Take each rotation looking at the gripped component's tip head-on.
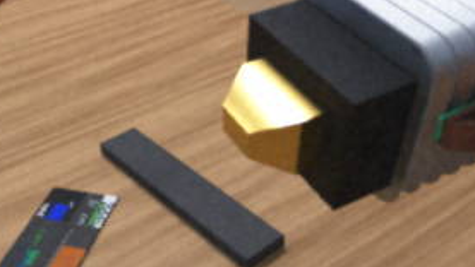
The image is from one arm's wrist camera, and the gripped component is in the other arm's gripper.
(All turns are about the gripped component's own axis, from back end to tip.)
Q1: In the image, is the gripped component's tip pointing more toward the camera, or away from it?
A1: Toward
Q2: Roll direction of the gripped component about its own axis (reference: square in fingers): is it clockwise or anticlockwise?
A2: Clockwise
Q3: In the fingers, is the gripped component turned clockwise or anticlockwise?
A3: Clockwise
